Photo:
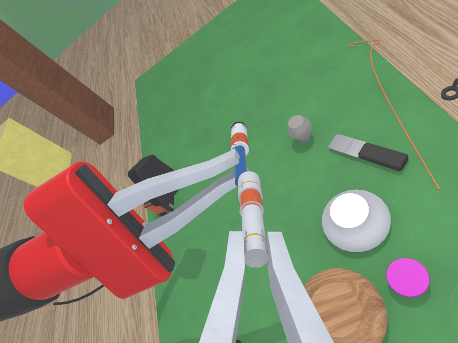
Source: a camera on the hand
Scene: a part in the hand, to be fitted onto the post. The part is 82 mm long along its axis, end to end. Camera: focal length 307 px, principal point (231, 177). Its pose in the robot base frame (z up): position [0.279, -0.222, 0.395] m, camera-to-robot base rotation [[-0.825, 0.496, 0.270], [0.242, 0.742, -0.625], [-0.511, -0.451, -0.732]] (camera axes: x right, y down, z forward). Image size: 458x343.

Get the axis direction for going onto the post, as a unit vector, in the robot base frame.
[0.00, -0.90, -0.44]
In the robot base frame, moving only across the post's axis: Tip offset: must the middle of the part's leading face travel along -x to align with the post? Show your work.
Move right ≈ -5.6 mm, along [-0.87, 0.22, -0.45]
Move farther from the camera ≈ 1.0 mm, along [0.50, 0.38, -0.78]
x: -5.6 × -0.87 + 1.0 × 0.5 = 5.4 mm
So: no
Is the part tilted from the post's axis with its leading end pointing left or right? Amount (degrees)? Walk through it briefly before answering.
Leading end at (248, 180)
50 mm back along its center line: (252, 220)
If it were straight, that would be at (252, 220)
The difference has a component of 0.0 px right
At about 1.66 px/mm, that's 0.0 / 1.66 = 0.0 mm
Its tail end leans asin(0.0 / 50) = 0° that way
So: 0°
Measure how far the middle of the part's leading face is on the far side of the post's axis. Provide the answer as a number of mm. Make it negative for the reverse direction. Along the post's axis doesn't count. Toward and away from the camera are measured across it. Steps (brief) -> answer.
Leading end at (248, 180), post at (241, 182)
Gap along the axis ≈ 0.5 mm
Pushed straight on, it lands at (248, 180)
Its miss has a component of 1.2 px closer to the camera
Scale that way ≈ 1.17 px/mm
Offset = 1.2 / 1.17 = 1.0 mm
So: -1.0
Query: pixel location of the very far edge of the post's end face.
(241, 187)
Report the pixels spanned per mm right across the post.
1.3
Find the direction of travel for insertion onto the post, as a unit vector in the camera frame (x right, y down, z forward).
[0.01, -0.47, 0.88]
